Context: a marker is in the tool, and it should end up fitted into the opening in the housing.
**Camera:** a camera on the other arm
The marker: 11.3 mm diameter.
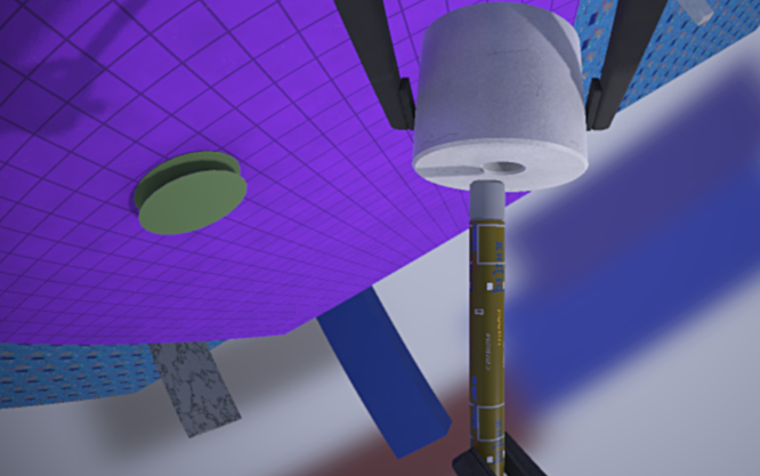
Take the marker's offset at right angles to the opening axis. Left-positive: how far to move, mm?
-4.9 mm

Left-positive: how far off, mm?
4.9 mm

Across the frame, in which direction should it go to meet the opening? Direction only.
right

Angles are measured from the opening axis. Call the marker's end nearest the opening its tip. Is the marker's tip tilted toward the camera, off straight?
Yes.

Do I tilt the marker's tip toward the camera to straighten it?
No.
